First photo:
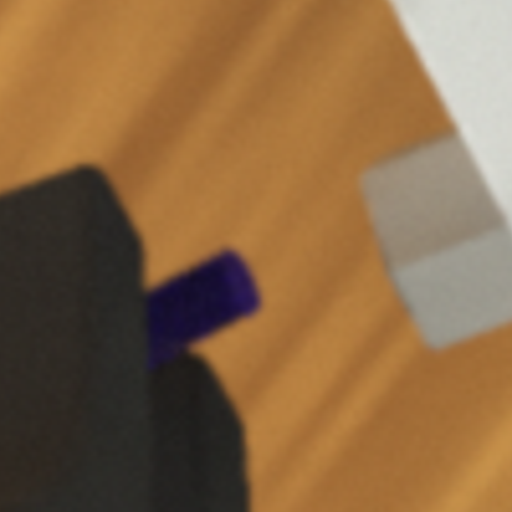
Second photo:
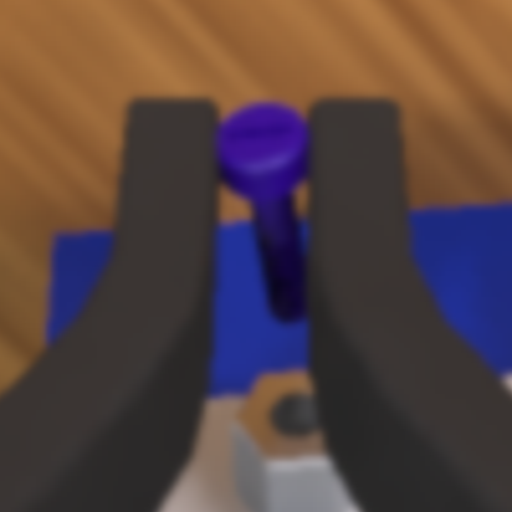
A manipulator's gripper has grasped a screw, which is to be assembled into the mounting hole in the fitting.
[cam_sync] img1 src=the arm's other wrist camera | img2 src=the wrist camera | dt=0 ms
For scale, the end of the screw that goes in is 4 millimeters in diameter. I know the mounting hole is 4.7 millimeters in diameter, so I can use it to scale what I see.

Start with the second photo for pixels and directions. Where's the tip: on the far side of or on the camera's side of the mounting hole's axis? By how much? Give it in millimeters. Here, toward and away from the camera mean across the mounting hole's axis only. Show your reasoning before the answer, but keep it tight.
The second photo: tip at (291, 307), mounting hole at (297, 414)
The first photo: tip at (243, 279), mounting hole at (398, 253)
Let g be the gap along the axis, d the offset away from the second photo's camera, and s the offset to the right in the second photo
s ≈ -0.1 mm
In the second photo it looks 8.1 mm out along the axis: 0.66 g + 0.75 d = 8.1
In the first photo it looks 8.5 mm out along the axis: 0.98 g - 0.15 d + 0.12 s = 8.5
Solving: g = 9.1 mm, d = 2.8 mm
=> 2.8 mm to the far side
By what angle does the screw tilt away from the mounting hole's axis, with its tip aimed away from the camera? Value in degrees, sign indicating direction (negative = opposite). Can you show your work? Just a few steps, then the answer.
Tip at (291, 307)
10 mm back along its center line: (275, 217)
If it were straight, that would be at (288, 215)
The difference has a component of 0.4 px towards the camera
At about 9.08 px/mm, that's 0.4 / 9.08 = 0.0 mm
Its rear end leans asin(0.0 / 10) = 0° that way
=> 0
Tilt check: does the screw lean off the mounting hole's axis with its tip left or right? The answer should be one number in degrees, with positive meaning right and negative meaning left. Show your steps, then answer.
Tip at (291, 307)
10 mm back along its center line: (275, 217)
If it were straight, that would be at (288, 215)
The difference has a component of 13.2 px left
At about 12.35 px/mm, that's 13.2 / 12.35 = 1.1 mm
Its rear end leans asin(1.1 / 10) = 6° that way, so its tip points right
=> 6
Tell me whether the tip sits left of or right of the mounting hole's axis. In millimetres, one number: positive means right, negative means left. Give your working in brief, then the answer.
Tip at (291, 307), mounting hole at (297, 414)
Gap along the axis ≈ 9.1 mm
Pushed straight in, it lands at (294, 386)
Its miss has a component of 1.4 px left
Scale that way ≈ 11.85 px/mm
Offset = 1.4 / 11.85 = 0.1 mm
=> -0.1
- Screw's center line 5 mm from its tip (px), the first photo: (166, 318)
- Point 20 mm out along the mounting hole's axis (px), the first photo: (64, 384)
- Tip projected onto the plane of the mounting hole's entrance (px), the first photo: (394, 220)
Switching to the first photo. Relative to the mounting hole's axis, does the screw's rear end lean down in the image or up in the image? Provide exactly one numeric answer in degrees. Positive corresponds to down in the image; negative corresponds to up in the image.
5
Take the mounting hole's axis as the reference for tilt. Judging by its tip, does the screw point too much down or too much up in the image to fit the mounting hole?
up
